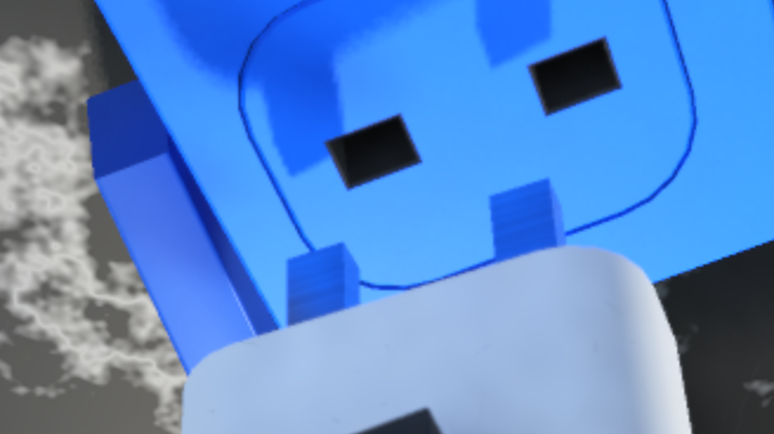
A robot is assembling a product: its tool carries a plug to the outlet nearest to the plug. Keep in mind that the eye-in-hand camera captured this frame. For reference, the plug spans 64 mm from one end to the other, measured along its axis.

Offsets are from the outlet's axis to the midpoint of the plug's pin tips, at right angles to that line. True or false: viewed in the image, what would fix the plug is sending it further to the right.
True

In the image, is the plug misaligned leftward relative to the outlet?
Yes

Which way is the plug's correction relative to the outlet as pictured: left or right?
Right

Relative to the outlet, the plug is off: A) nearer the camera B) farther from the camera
B

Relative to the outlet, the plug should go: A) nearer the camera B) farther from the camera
A

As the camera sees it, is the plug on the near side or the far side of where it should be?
the far side

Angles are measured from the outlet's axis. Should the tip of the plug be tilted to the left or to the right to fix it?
The tip should be tilted to the left.

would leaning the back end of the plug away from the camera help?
no

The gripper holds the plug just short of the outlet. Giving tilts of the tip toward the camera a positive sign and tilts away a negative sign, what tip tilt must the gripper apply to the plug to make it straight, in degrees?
-9°
